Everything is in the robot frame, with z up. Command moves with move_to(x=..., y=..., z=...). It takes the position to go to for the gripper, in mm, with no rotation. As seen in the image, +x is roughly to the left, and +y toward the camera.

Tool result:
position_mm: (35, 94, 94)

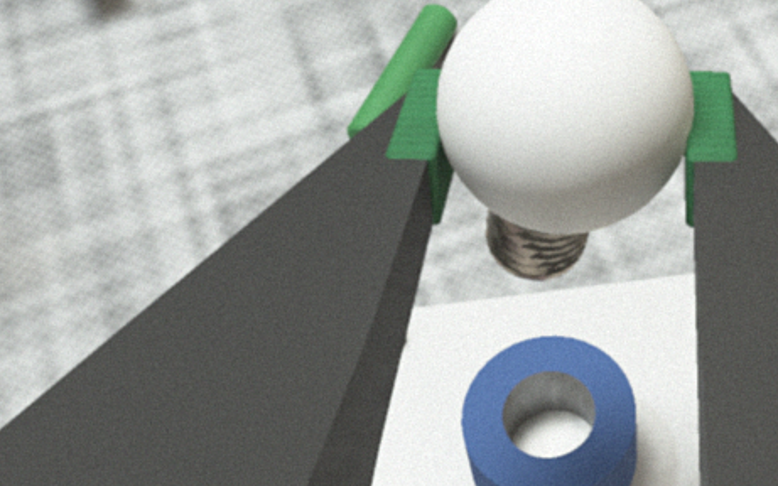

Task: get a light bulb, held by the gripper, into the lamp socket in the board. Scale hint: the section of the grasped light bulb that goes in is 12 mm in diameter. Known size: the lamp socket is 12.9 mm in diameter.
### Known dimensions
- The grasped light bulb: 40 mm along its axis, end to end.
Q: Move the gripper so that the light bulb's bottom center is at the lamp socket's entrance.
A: move_to(x=36, y=94, z=51)
